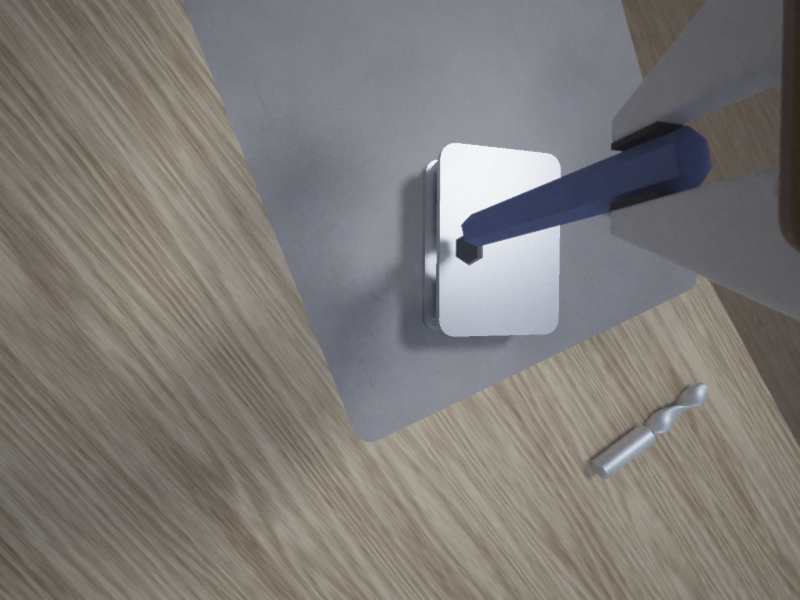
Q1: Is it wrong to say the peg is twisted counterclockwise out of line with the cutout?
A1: No
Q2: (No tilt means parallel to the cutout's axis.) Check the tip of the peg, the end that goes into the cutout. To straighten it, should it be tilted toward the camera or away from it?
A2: Away from it
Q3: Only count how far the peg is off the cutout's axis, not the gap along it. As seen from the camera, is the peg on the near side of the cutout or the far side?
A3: near
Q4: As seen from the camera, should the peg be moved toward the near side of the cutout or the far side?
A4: far
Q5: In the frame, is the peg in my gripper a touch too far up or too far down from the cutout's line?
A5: up
